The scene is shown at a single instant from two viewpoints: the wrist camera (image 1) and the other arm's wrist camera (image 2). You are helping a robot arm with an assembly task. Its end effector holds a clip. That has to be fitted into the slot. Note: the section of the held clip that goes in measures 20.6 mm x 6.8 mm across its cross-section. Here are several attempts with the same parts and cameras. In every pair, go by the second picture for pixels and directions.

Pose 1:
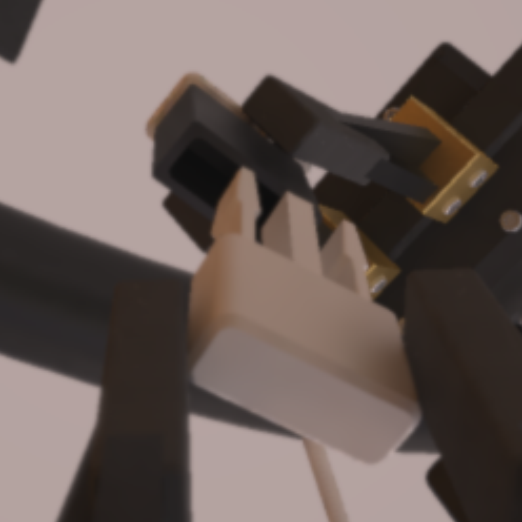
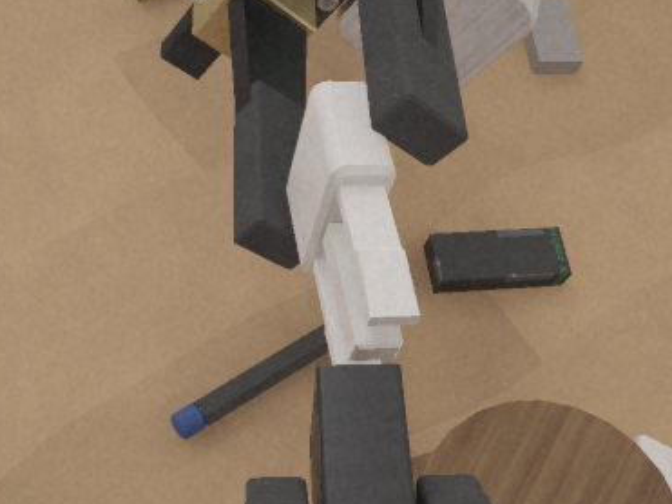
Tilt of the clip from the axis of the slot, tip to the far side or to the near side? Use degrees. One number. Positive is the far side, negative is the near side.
1
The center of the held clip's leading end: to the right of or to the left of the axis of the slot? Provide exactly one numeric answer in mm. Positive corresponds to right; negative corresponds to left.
4.1

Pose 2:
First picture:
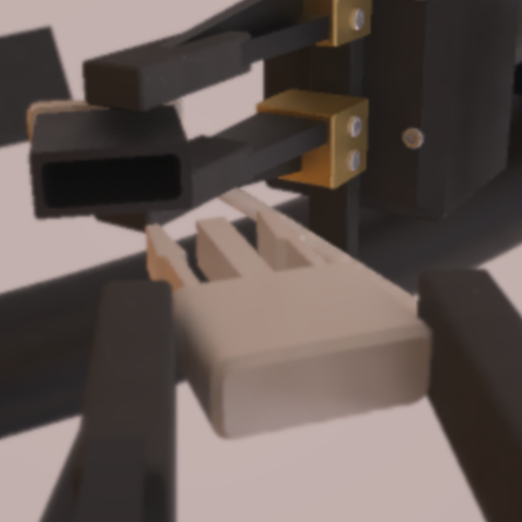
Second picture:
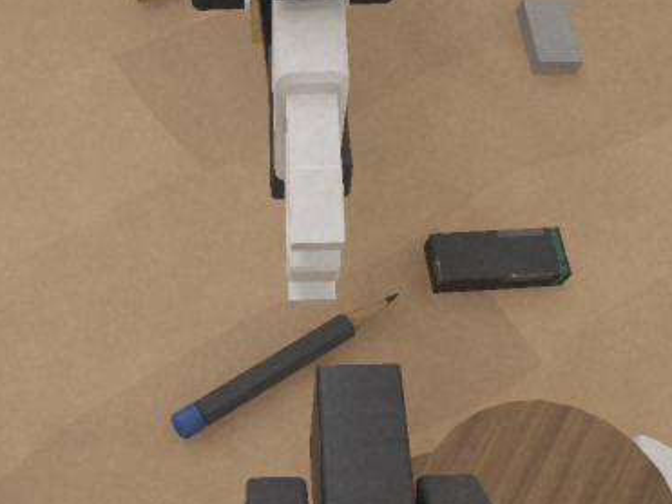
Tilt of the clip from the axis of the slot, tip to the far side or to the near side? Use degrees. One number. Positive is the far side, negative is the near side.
10
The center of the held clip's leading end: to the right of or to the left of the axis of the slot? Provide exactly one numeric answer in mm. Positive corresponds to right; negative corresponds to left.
-3.9

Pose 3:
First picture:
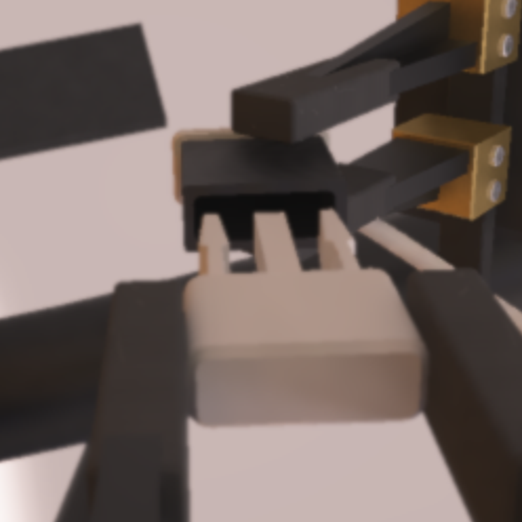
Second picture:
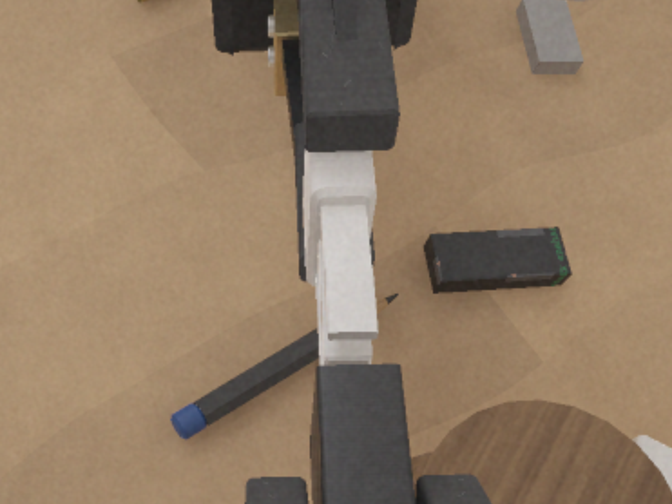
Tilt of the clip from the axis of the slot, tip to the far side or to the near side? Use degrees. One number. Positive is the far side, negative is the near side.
0
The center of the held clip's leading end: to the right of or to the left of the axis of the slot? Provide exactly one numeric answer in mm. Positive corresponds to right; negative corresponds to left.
0.0

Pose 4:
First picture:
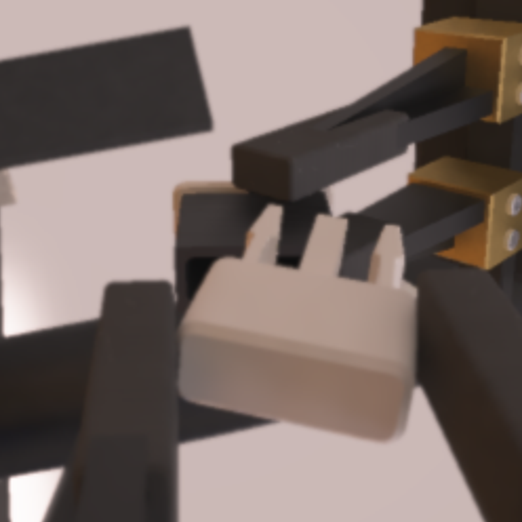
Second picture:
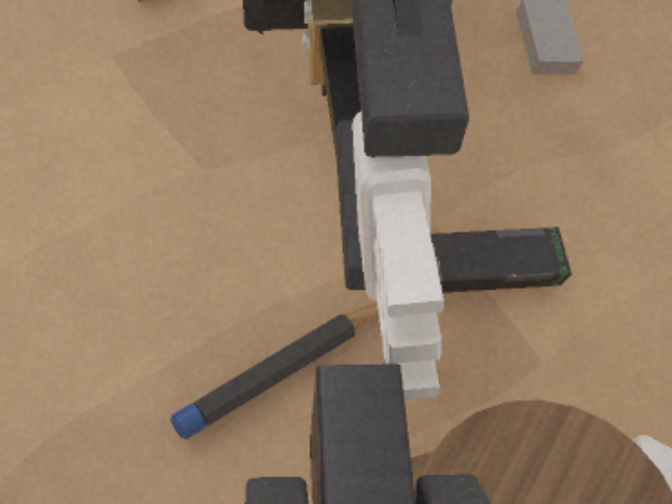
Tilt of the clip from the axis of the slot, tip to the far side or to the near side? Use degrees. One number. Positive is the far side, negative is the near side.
-12
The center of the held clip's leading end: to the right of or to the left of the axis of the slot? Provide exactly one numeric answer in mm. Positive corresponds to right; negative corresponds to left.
9.3

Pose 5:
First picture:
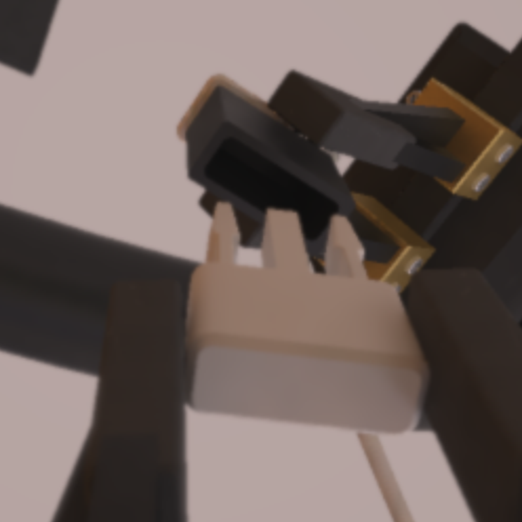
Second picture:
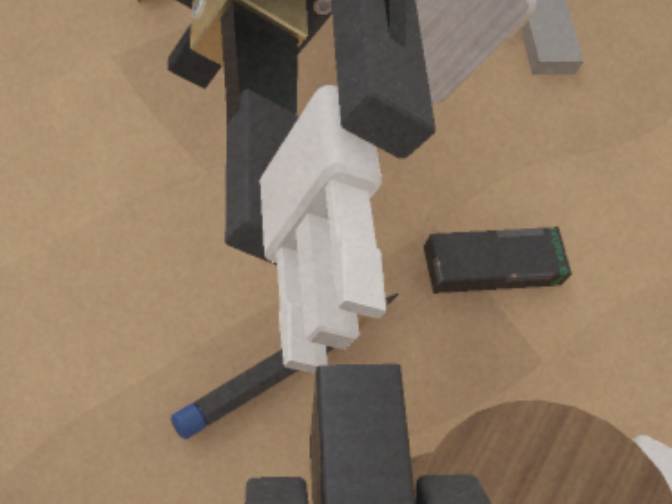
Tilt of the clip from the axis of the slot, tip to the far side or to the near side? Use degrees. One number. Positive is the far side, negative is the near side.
-1
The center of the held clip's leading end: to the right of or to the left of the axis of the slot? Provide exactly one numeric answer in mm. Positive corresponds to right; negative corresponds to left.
-2.0

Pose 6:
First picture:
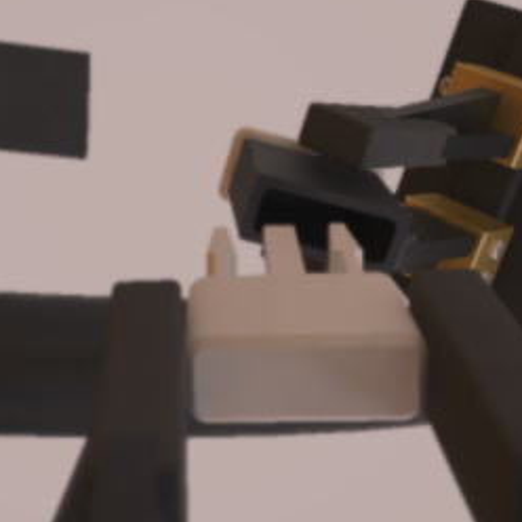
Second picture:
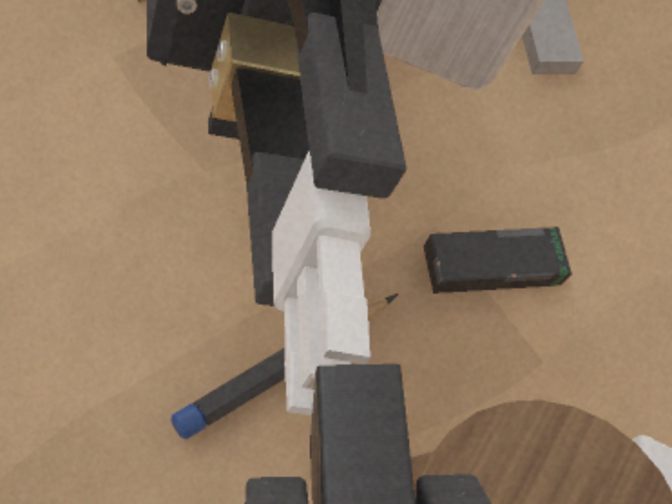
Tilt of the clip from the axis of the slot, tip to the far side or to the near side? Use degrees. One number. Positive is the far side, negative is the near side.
-3
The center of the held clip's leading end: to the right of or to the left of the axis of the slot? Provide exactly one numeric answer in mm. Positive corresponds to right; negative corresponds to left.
-3.4
